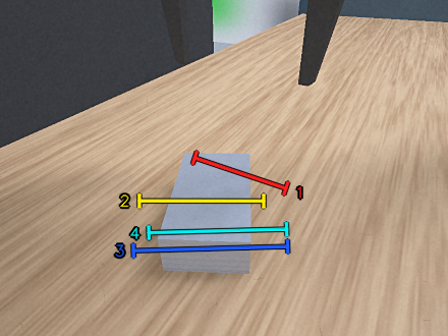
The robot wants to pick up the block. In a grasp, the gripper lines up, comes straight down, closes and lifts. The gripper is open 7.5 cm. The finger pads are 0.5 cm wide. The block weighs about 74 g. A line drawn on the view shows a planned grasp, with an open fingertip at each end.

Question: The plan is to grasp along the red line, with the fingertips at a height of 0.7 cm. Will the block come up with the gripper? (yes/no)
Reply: no
